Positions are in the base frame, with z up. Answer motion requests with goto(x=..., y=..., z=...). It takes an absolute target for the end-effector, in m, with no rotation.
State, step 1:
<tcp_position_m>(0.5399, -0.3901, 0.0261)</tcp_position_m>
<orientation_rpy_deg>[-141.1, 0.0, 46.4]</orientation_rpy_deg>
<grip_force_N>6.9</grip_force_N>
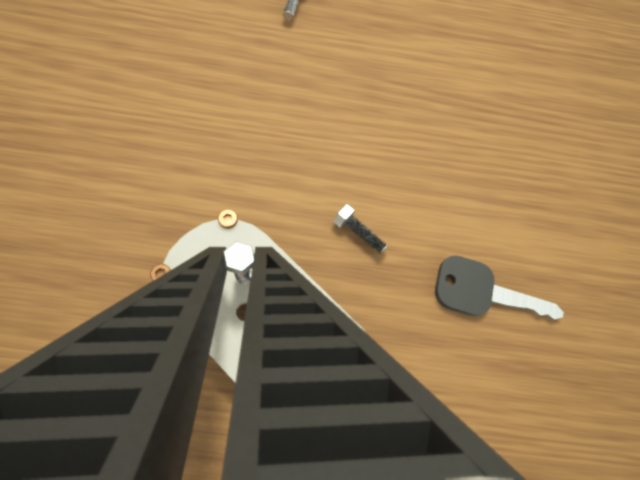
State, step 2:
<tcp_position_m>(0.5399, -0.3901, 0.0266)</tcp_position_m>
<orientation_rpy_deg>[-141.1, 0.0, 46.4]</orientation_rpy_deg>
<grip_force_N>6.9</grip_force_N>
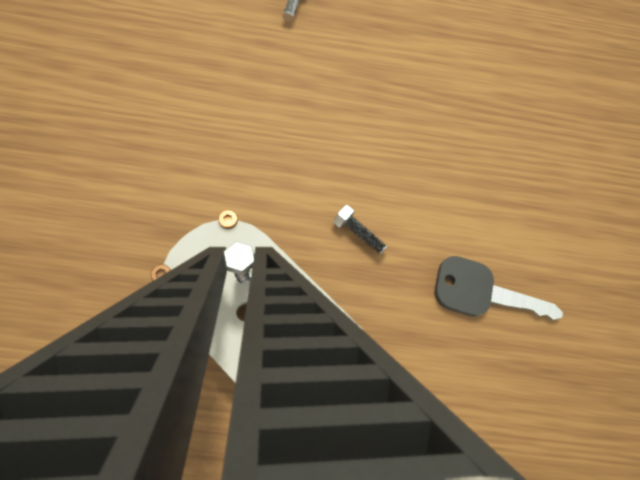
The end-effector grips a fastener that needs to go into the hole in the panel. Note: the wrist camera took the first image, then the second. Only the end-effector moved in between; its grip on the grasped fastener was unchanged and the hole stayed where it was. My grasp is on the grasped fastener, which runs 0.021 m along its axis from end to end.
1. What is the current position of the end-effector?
(0.5399, -0.3901, 0.0266)
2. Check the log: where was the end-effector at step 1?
(0.5399, -0.3901, 0.0261)
